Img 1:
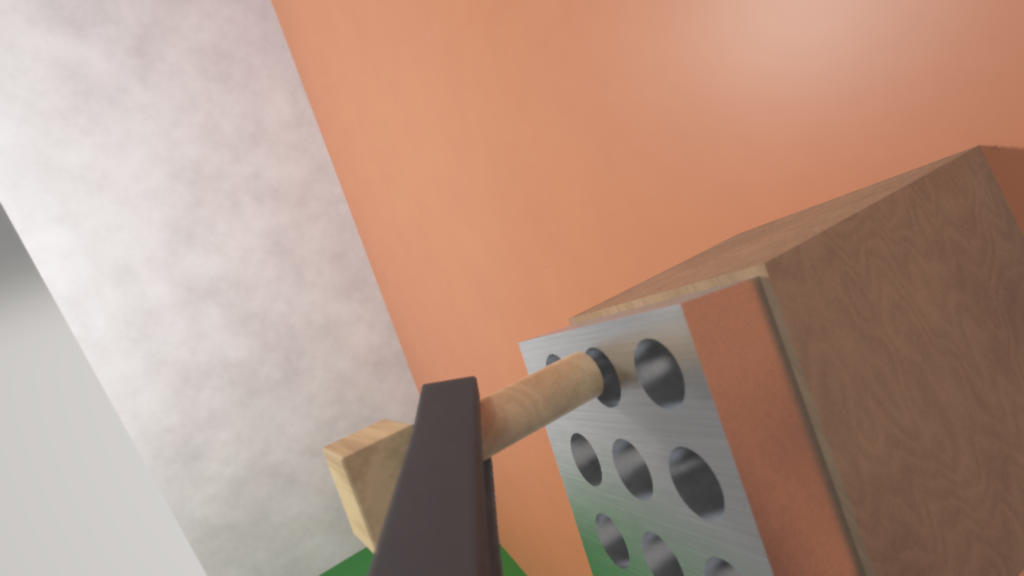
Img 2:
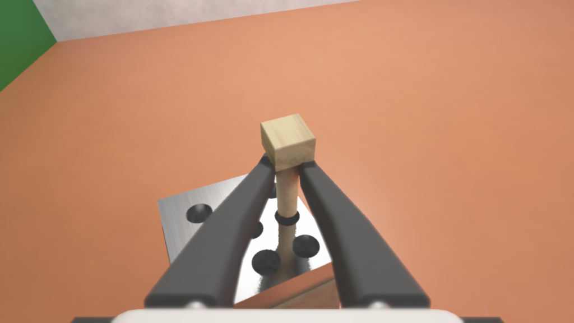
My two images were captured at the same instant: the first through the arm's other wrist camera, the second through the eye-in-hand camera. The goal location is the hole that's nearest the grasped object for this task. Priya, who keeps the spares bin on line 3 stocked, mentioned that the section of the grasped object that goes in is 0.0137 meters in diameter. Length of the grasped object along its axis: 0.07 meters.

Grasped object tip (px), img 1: [586, 374]
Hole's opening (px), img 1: [601, 377]
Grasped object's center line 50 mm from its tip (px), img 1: [429, 457]
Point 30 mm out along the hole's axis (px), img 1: [505, 415]
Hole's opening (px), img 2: [287, 215]
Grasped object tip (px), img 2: [287, 208]
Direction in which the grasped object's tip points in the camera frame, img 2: [0.00, 0.69, 0.73]
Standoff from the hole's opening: 2.2 mm
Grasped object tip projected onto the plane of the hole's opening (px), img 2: [287, 210]
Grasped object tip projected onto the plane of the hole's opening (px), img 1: [592, 371]
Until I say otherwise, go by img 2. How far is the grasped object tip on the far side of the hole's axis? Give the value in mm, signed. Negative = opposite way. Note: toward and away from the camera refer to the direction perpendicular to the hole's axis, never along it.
+4.1
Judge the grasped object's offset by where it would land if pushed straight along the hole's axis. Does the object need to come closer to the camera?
Yes.
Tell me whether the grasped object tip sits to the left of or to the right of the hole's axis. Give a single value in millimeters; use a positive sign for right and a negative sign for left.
-0.1
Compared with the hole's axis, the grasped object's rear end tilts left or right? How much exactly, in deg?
Left, 1°
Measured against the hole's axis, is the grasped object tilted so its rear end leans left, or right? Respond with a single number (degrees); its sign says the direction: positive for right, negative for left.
-1
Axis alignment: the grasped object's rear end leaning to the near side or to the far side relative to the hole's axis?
Near side
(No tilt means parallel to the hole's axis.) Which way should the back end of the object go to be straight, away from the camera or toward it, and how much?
Away from the camera, 8 degrees.
